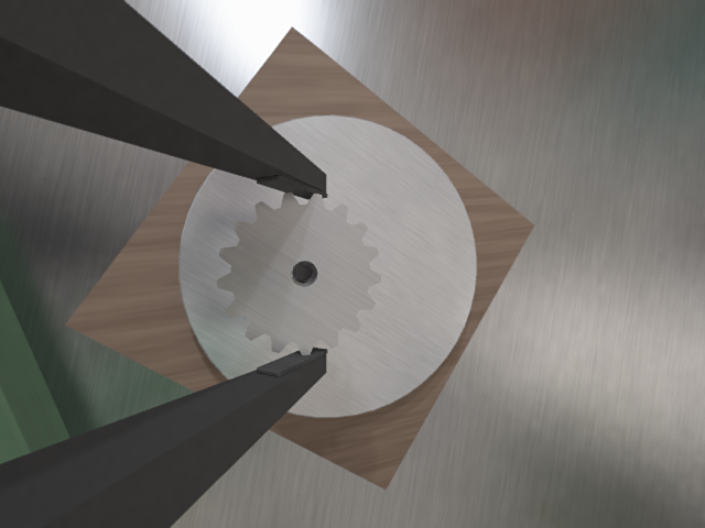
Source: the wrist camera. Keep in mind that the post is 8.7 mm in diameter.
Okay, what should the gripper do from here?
Shift the gripped gear 1.5 mm right. Then push it straight on.
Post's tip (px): [304, 272]
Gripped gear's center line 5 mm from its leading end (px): [303, 273]
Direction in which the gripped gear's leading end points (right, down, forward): [-0.26, 0.00, 0.96]
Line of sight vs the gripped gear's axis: 6.5°
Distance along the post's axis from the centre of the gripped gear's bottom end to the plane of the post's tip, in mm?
Can't tell exactly when looking along the axis: probably 5 to 19 mm. A look from the side would help.
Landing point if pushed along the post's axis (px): [300, 272]
